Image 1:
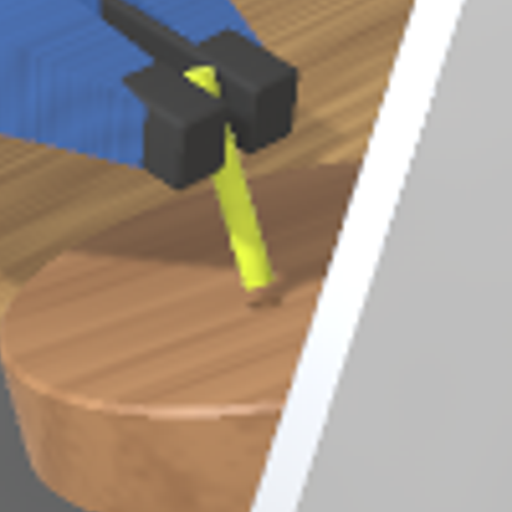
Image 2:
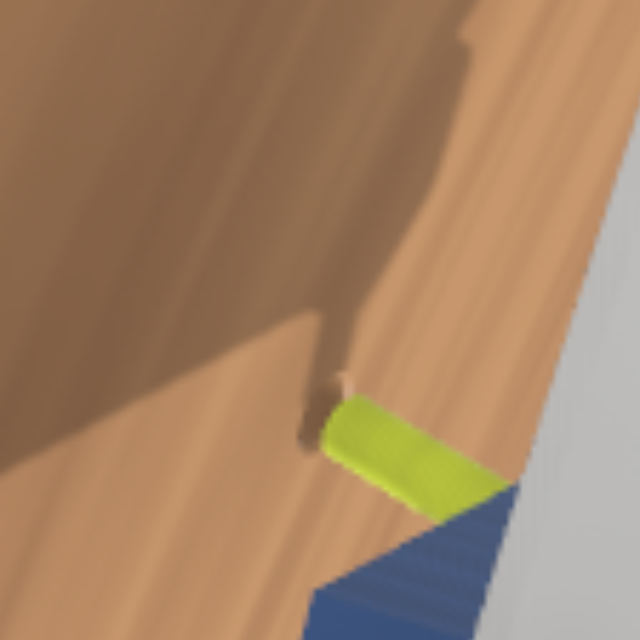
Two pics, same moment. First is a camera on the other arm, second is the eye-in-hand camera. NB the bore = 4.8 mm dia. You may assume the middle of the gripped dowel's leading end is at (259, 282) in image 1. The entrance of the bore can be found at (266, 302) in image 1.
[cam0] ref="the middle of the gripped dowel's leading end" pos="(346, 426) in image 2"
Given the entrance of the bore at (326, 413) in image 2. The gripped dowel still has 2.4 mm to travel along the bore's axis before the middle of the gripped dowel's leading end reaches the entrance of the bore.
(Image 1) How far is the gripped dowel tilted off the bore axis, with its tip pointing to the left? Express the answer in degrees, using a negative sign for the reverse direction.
-4.2
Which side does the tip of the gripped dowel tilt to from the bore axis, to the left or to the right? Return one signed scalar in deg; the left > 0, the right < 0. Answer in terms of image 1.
-4.2
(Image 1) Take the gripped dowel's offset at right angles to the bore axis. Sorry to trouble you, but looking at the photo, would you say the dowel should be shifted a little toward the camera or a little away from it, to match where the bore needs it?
toward
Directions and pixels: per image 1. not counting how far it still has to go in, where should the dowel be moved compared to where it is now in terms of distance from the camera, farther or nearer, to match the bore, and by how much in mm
nearer, 2 mm
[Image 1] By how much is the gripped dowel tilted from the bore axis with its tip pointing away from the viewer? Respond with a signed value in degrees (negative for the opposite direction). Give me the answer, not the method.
-7.9
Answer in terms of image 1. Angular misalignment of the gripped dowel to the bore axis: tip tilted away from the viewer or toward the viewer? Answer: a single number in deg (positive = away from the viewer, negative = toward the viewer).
-7.9
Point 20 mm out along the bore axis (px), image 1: (238, 168)
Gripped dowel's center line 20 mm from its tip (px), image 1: (219, 146)
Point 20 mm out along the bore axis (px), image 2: (596, 558)
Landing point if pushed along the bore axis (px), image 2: (315, 409)
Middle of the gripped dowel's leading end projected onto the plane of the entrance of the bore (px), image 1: (262, 298)
